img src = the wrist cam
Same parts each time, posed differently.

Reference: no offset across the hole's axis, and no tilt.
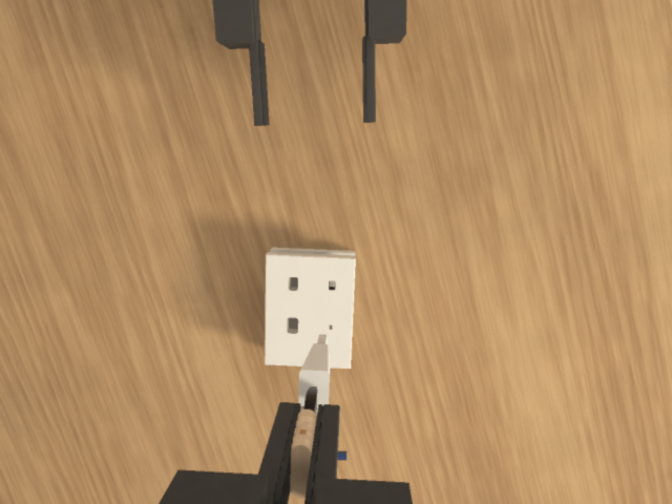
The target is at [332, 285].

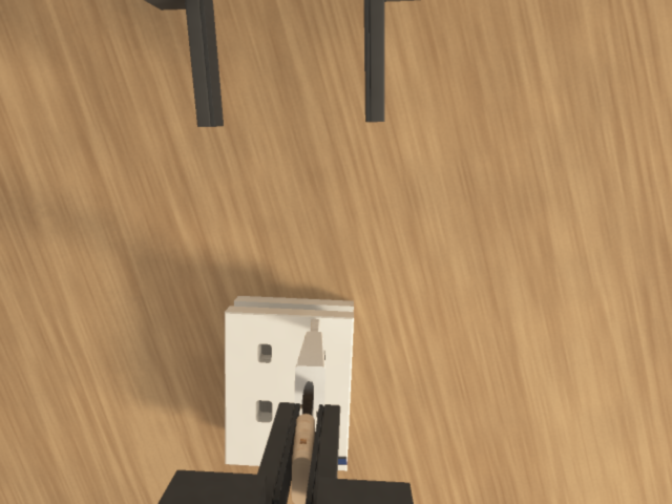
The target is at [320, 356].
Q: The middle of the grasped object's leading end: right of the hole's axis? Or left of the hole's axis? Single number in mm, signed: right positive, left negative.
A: -3.4

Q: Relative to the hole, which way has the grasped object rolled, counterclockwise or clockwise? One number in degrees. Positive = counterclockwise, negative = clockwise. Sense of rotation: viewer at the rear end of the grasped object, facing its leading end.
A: 0

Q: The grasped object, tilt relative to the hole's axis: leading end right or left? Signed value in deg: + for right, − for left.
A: -3

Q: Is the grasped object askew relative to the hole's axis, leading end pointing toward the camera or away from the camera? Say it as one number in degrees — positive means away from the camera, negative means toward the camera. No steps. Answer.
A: -6
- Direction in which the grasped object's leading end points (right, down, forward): [0.00, -0.28, 0.96]
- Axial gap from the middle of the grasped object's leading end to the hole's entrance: 0.4 mm

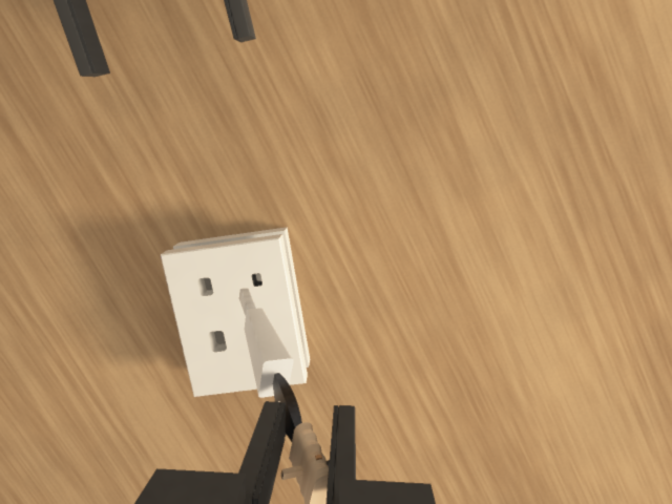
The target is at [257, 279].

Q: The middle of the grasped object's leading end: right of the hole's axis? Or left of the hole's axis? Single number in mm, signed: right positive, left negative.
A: -0.3

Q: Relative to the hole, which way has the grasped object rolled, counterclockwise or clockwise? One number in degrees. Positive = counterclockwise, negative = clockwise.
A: -17

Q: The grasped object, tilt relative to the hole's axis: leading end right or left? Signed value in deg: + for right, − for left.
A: -23

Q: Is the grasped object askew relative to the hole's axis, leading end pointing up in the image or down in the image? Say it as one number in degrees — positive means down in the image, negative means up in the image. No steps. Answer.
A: -17
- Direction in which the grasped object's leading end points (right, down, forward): [-0.36, -0.50, 0.79]
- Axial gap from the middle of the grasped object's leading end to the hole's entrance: 19.4 mm

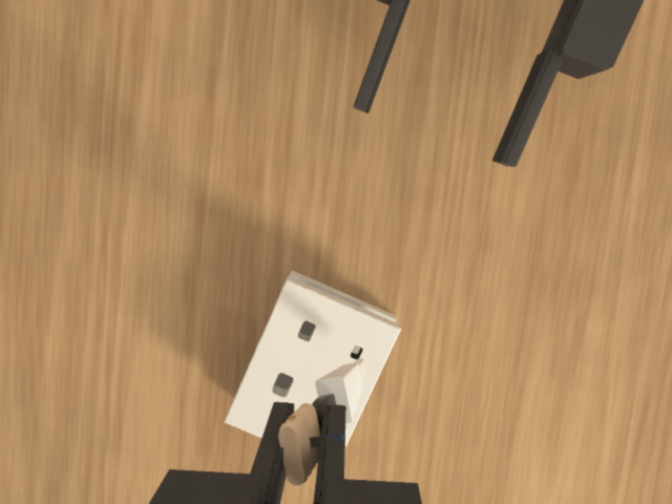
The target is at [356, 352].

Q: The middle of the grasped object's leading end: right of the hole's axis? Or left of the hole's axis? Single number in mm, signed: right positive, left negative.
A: 1.0

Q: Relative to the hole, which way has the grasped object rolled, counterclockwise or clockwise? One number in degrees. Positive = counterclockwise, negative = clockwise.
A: 36

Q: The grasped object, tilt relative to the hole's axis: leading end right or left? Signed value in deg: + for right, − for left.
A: 13

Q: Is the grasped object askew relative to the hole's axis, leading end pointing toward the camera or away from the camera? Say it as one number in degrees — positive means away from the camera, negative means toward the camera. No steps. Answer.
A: 7
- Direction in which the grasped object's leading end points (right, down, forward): [0.24, -0.02, 0.97]
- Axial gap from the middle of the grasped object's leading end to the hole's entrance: 6.7 mm

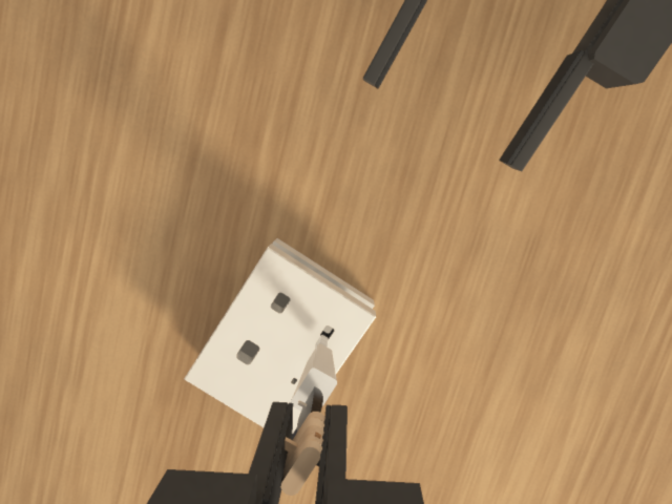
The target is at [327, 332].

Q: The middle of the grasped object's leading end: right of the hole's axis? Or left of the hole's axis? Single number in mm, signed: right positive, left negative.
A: -1.2

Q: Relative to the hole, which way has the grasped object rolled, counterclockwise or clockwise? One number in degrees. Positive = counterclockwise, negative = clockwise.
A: 3

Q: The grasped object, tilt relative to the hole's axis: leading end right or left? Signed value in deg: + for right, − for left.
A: 0

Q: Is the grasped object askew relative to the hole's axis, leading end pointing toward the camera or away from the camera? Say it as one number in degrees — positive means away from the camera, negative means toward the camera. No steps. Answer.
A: 0
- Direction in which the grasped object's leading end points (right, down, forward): [0.03, -0.17, 0.98]
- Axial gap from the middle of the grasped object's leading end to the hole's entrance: 2.7 mm

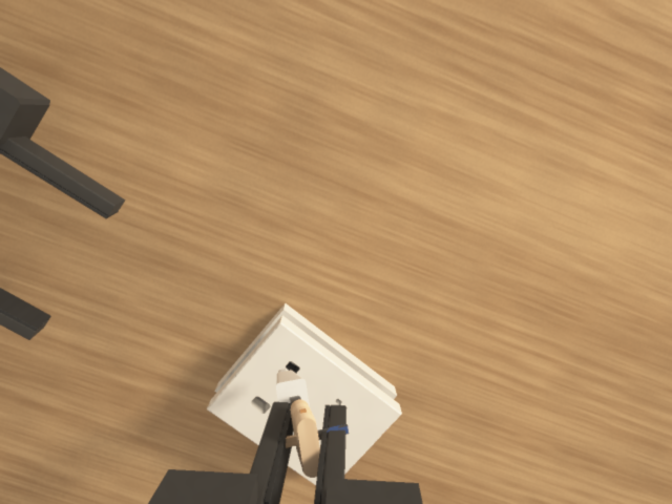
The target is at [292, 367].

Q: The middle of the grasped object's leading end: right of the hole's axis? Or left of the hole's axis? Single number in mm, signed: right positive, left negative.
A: -2.6

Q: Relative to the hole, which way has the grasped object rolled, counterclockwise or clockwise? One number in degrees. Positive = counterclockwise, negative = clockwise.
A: -43

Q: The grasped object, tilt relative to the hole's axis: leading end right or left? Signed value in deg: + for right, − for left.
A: -6

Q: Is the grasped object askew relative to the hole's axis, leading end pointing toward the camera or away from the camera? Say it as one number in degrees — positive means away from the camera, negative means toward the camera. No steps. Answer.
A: 17
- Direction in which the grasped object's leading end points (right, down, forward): [-0.18, 0.05, 0.98]
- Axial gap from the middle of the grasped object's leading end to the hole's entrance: 8.8 mm

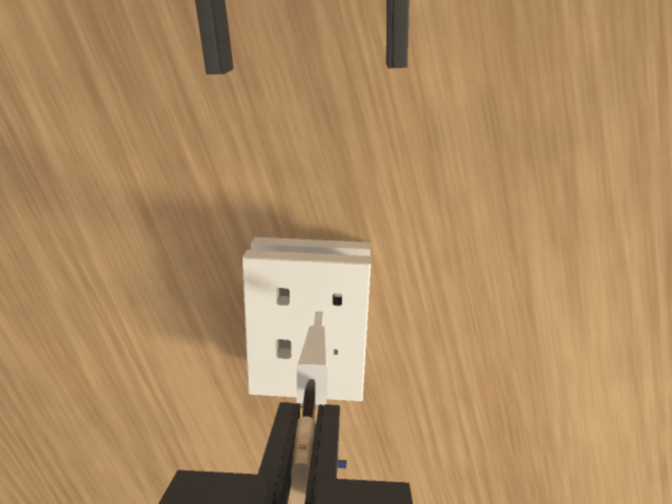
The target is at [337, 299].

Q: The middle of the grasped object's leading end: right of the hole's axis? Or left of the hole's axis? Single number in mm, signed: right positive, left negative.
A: -4.8

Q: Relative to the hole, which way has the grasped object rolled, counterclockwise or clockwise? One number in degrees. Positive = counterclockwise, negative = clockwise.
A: 0

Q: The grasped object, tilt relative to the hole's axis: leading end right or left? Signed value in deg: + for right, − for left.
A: -2

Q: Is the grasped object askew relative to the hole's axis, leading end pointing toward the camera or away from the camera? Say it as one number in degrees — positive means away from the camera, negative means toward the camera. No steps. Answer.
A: 2
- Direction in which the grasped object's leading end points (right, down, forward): [0.02, -0.34, 0.94]
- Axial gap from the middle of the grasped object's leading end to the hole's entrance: 7.8 mm

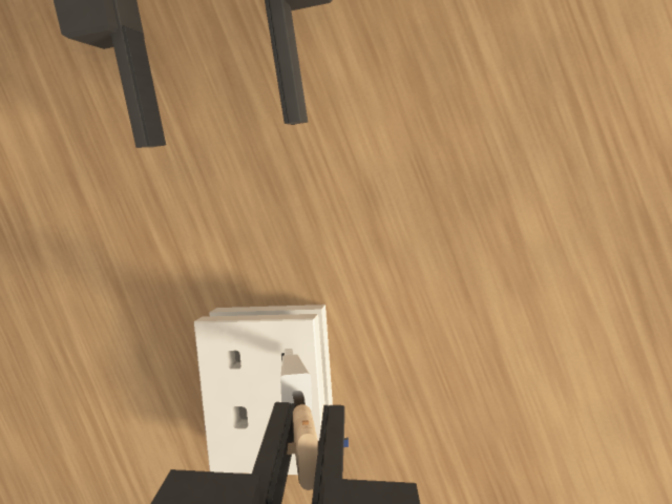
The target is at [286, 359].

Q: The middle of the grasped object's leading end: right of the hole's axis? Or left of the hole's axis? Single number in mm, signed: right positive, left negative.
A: 1.4

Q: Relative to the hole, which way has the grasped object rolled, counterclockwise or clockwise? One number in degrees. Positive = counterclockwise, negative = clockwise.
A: -2

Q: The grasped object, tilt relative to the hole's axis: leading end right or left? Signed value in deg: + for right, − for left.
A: -18

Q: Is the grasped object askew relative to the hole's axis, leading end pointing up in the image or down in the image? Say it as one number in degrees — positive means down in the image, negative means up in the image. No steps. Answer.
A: 3
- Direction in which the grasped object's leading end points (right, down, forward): [-0.15, -0.08, 0.99]
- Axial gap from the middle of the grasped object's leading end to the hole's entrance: 2.4 mm
